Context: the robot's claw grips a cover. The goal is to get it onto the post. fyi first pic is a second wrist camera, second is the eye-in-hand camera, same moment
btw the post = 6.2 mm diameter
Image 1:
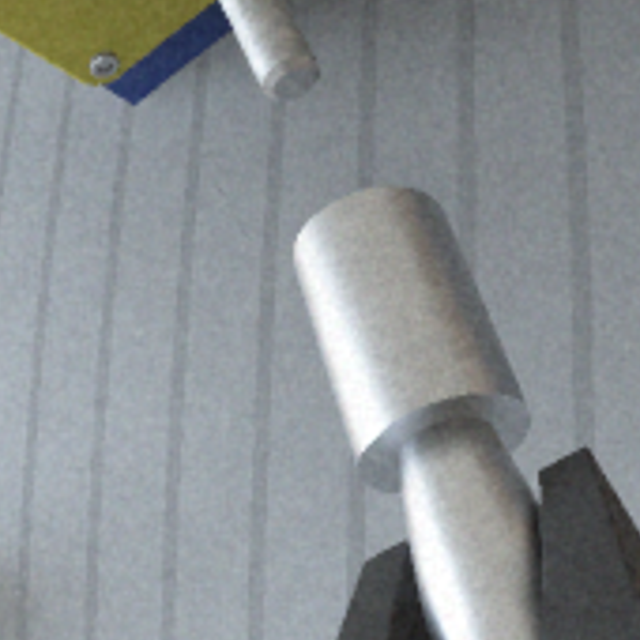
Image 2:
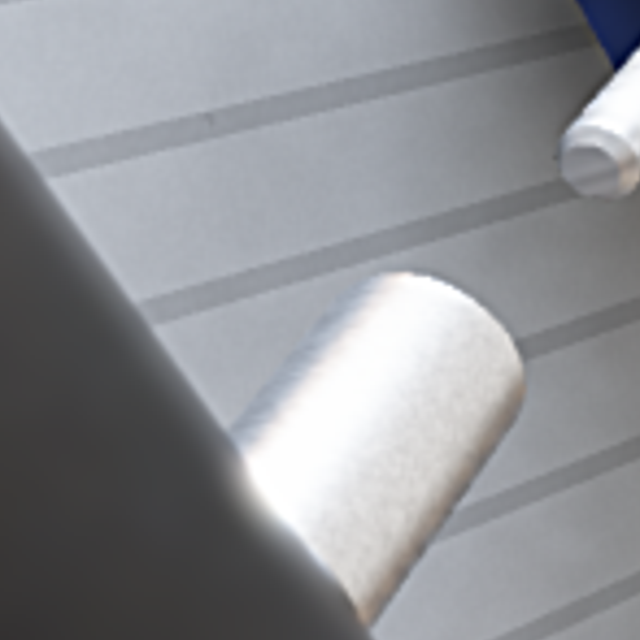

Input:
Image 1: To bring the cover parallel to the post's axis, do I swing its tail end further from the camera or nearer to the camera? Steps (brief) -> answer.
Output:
If it were straight, the cover would be seen about 59° from end-on
It's seen about 50° from end-on
Its tail end leans 59 - 50 = 9° nearer to the camera, so its leading end points further from the camera
Final answer: Further
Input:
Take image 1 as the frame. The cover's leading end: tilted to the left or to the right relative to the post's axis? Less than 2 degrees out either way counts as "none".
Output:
Right
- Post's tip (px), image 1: (294, 84)
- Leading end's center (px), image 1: (370, 241)
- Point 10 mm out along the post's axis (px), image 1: (329, 155)
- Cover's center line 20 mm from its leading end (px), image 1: (437, 422)
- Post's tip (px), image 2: (590, 171)
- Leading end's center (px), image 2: (420, 364)
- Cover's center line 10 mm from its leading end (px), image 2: (347, 460)
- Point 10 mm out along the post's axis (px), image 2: (511, 262)
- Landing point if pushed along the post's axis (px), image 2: (589, 170)
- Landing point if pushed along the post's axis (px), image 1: (293, 85)
